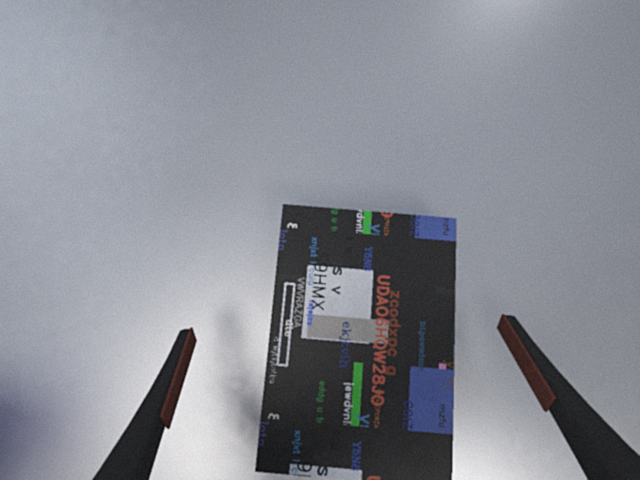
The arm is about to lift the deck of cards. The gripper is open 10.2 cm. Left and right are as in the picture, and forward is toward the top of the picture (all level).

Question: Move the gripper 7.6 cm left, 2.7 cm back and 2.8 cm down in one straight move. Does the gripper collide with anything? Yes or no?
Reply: Yes

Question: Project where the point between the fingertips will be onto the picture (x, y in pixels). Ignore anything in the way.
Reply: (151, 393)

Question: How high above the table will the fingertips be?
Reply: -0.2 cm

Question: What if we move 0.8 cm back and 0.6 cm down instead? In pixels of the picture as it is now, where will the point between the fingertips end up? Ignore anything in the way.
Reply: (346, 349)

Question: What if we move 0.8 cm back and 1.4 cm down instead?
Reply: (345, 347)
